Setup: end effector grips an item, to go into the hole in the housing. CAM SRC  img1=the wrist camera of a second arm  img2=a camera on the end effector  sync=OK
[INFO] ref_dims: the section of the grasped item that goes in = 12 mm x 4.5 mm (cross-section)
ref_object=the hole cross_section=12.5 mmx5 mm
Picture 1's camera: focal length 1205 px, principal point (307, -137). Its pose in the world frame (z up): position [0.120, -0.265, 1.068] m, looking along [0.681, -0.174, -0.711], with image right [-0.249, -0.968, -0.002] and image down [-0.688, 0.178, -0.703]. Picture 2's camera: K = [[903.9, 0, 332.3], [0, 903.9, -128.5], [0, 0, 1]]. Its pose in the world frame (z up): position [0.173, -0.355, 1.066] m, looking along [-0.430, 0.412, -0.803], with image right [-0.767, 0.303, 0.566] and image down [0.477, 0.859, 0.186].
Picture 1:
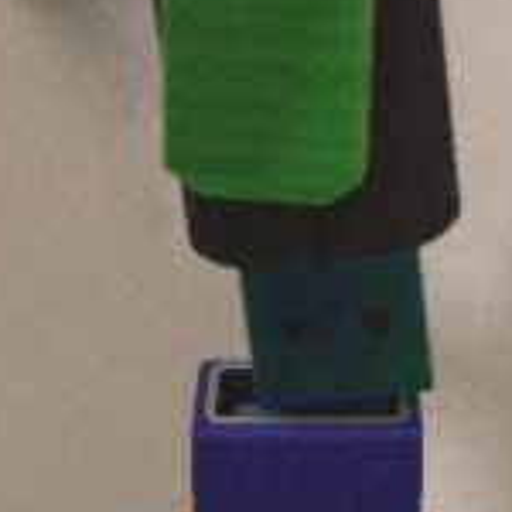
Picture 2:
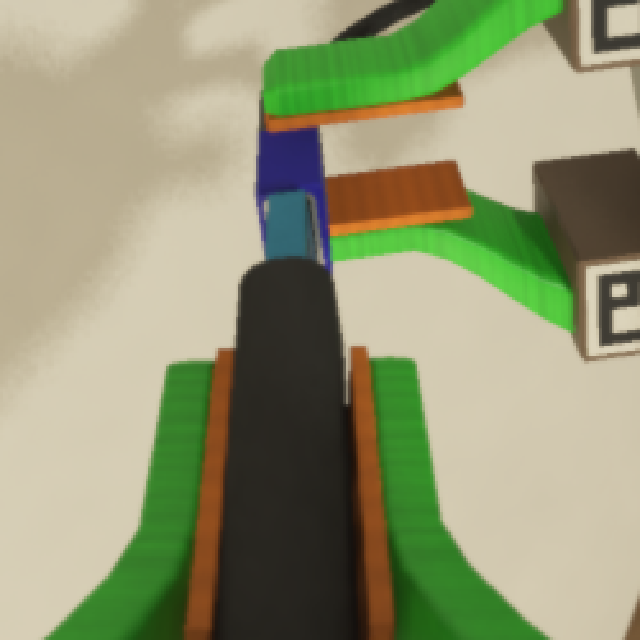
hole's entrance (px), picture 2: (295, 242)
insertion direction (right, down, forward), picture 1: [0.00, 0.97, 0.24]
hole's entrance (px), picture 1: (307, 393)
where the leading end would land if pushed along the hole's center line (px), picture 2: (292, 224)
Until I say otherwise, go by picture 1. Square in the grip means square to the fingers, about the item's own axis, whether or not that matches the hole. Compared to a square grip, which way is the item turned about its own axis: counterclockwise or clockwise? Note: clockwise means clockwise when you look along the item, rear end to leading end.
counterclockwise
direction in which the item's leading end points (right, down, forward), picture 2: [-0.04, -0.40, 0.92]
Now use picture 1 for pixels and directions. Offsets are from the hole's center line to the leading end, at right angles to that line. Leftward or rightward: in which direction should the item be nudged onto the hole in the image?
Leftward
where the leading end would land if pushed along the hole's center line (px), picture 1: (345, 393)
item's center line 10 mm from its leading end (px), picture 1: (328, 250)
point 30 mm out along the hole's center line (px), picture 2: (299, 471)
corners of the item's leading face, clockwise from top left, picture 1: (259, 371), (428, 352), (435, 393), (257, 413)
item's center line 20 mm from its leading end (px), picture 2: (292, 383)
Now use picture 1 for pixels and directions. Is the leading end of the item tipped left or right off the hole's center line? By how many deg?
7° right
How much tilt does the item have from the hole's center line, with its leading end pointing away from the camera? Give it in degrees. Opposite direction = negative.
-2
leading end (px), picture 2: (292, 229)
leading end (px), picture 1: (345, 382)
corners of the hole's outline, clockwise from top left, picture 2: (268, 201), (309, 196), (321, 282), (280, 287)
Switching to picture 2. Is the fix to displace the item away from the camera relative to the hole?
Yes
